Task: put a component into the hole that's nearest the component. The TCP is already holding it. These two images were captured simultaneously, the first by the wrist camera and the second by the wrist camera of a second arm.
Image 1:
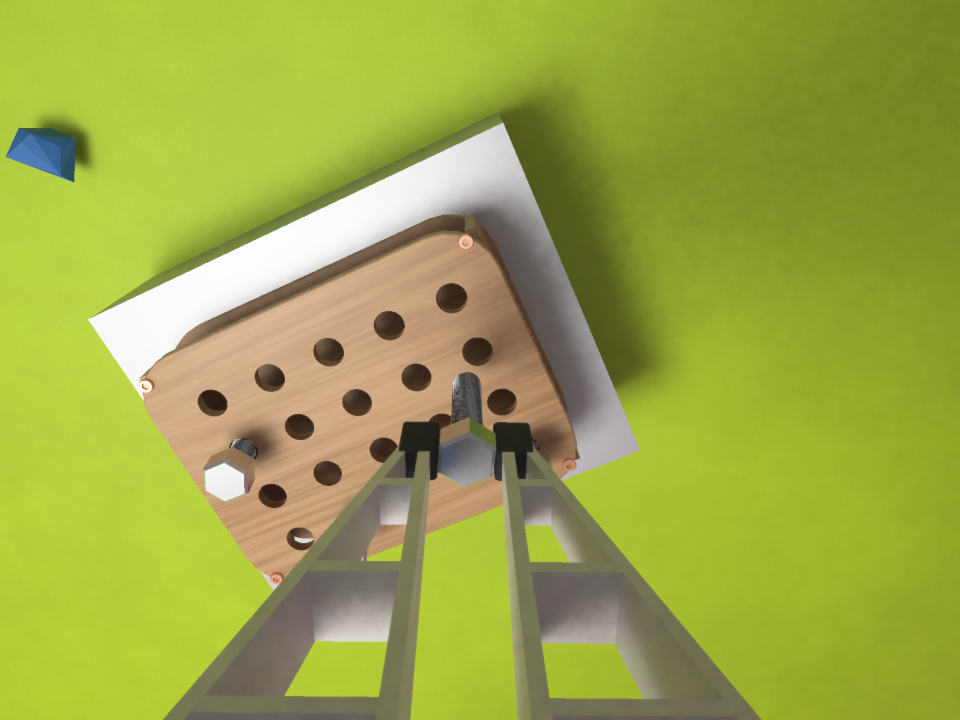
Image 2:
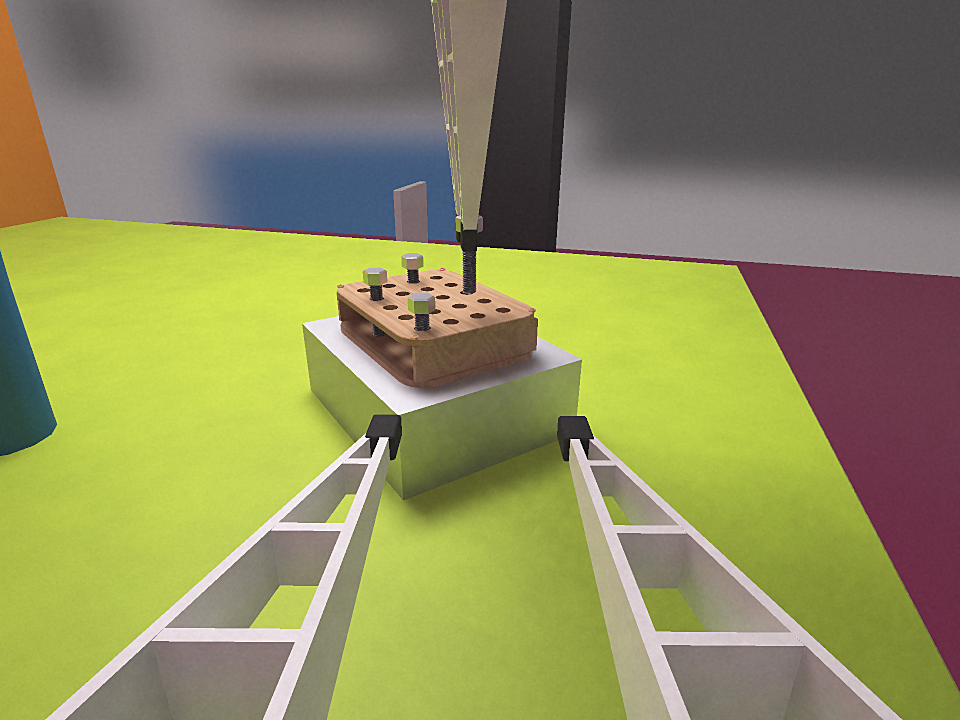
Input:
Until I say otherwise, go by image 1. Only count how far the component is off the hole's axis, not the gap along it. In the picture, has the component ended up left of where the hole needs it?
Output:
Yes
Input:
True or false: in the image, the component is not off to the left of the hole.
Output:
False
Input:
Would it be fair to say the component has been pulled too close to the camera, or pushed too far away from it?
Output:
pushed
